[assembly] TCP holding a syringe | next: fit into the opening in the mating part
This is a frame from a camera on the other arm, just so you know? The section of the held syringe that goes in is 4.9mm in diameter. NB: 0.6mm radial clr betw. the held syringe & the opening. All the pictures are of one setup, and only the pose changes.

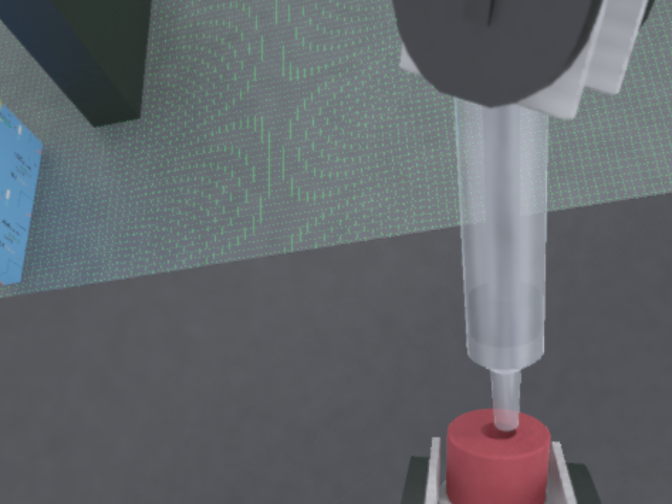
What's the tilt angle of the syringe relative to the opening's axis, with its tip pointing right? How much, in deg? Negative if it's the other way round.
+4
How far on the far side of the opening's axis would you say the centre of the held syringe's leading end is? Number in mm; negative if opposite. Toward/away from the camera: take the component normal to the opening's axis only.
-0.6
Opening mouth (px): (498, 430)

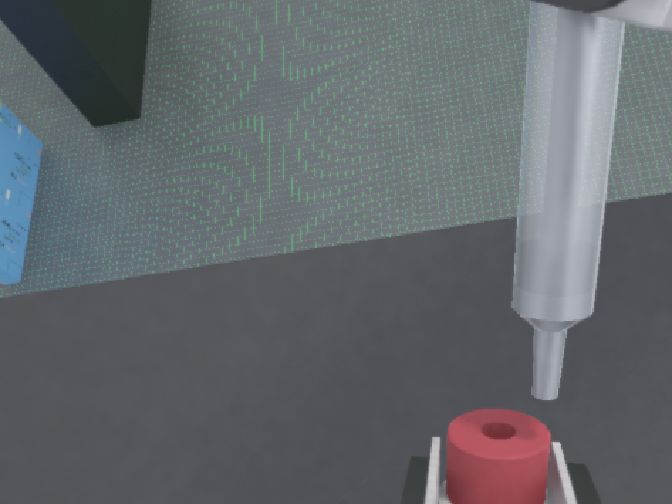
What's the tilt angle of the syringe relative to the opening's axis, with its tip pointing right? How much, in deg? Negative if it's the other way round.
0
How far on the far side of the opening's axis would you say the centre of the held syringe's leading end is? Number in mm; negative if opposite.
-3.0
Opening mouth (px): (498, 430)

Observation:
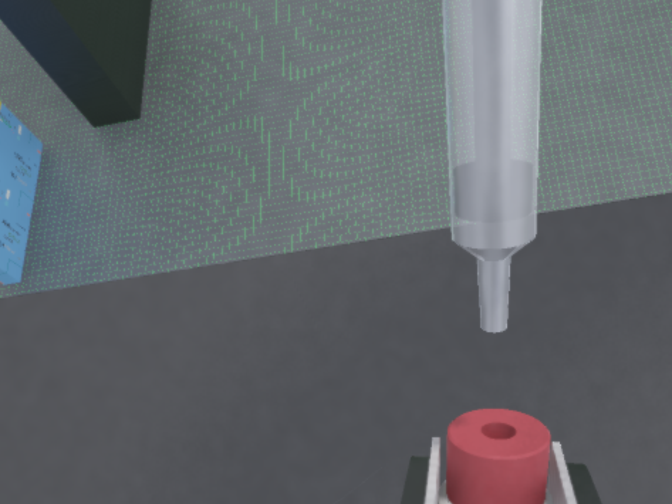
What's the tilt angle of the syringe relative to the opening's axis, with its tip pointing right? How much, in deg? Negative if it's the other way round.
+3
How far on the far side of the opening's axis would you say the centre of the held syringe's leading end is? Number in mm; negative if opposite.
-4.2
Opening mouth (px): (498, 430)

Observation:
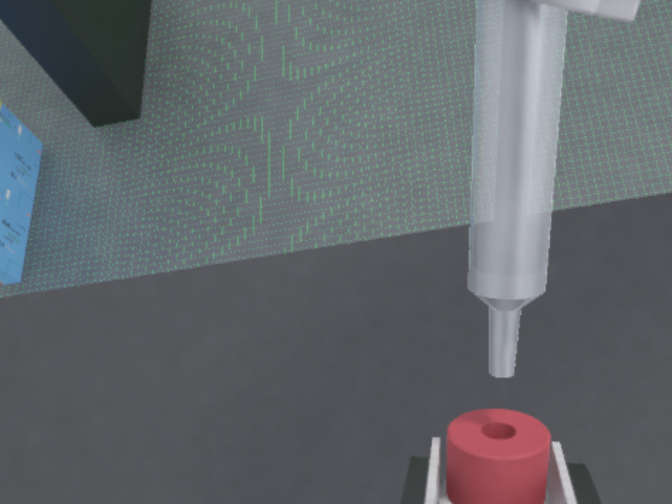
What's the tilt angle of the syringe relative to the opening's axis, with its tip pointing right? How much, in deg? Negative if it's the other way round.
0
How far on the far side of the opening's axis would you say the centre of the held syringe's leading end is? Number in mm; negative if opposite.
0.0
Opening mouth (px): (498, 430)

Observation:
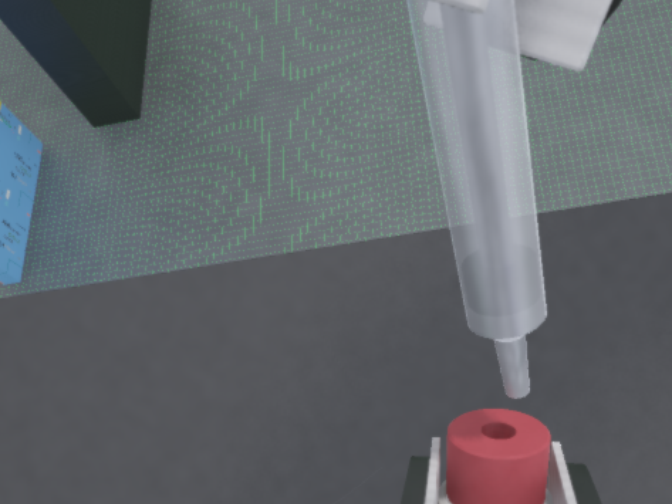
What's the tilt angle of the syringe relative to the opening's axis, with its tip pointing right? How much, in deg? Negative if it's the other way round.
+10
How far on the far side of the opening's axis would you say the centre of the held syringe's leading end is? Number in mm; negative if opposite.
-1.3
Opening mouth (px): (498, 430)

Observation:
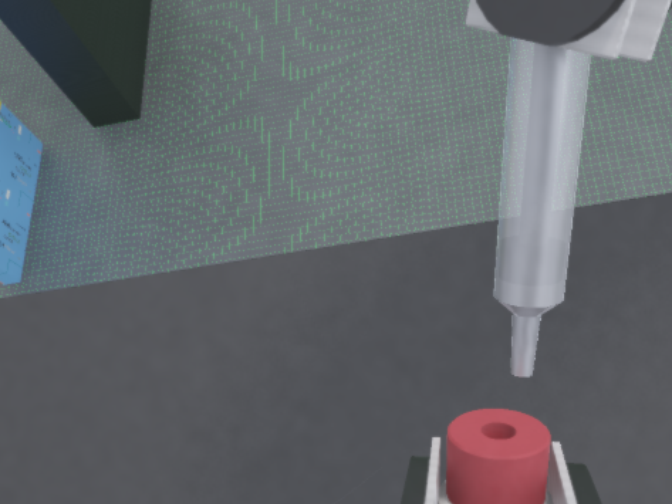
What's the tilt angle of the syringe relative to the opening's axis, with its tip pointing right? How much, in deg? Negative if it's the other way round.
-1
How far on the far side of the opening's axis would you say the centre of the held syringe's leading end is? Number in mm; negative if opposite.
+11.3
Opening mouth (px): (498, 430)

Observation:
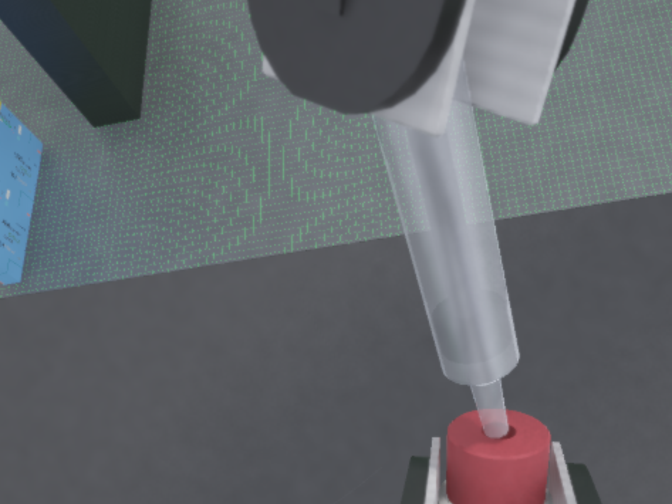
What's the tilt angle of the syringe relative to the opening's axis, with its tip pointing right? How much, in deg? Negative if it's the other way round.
+12
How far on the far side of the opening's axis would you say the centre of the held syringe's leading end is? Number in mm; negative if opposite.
-3.2
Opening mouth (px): (498, 430)
